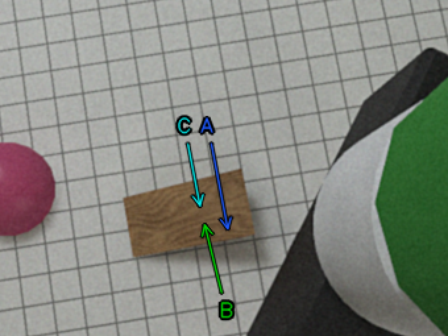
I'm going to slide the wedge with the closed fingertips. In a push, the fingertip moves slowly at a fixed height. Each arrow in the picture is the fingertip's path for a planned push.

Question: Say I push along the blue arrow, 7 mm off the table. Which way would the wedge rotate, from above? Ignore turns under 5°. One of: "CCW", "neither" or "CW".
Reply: CW
